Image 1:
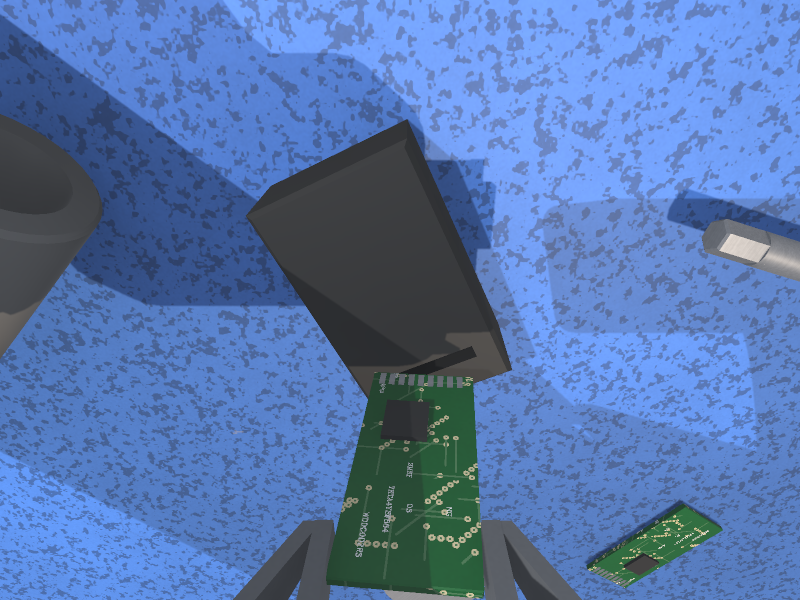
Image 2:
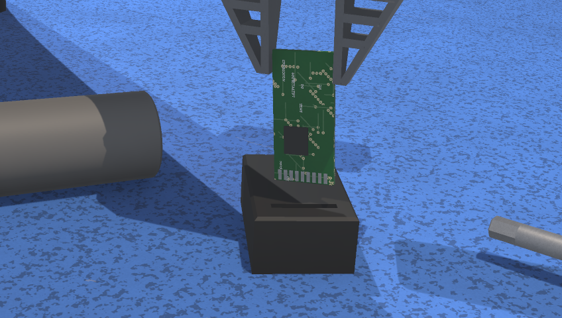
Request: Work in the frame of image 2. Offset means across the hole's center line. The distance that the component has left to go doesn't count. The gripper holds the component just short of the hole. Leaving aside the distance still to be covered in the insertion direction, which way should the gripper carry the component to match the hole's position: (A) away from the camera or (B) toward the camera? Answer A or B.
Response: B
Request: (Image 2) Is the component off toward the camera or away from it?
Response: away
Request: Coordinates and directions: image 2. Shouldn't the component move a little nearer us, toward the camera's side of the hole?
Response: Yes
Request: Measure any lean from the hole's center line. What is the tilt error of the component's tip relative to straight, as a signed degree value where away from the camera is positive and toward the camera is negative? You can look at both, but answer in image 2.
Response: -3°
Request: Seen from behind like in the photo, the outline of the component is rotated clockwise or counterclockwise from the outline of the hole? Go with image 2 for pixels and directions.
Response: clockwise
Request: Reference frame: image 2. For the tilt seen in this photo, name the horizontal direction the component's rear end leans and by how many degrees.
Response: Left, 4°
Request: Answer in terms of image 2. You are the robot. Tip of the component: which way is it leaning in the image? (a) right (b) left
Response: a
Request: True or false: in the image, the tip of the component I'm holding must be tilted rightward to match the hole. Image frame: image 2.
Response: False
